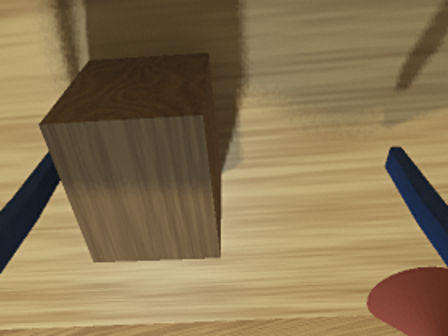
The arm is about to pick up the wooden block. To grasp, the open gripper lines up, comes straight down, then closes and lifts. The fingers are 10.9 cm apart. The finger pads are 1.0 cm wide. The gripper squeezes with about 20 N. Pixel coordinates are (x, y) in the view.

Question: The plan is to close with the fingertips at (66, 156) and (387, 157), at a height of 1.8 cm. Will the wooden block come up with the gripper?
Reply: Yes.
